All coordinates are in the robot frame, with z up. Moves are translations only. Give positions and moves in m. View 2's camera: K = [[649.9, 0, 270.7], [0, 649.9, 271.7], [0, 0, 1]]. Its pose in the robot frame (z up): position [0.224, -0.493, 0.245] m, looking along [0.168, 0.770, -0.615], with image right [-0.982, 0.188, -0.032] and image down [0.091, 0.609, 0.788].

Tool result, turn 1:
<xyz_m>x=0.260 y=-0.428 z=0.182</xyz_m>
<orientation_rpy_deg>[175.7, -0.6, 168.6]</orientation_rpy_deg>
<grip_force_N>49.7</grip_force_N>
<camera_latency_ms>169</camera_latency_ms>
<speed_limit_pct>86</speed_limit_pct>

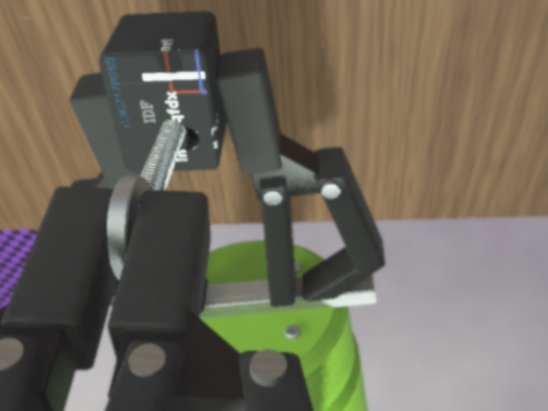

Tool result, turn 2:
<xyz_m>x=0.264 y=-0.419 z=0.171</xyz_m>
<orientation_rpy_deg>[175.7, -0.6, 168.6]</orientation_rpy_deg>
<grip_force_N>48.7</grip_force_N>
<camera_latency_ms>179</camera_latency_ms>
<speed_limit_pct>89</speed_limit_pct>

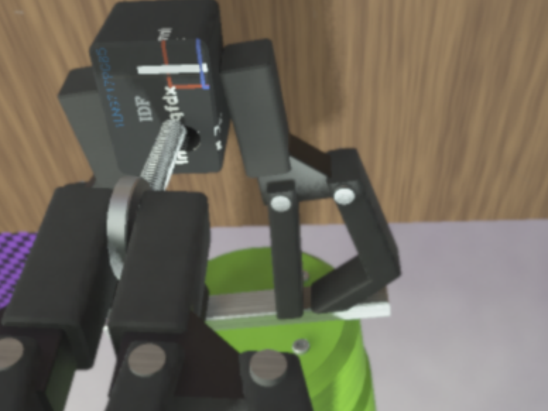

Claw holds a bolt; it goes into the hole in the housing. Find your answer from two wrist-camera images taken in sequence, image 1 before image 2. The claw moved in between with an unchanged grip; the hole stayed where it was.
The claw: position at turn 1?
x=0.260 y=-0.428 z=0.182
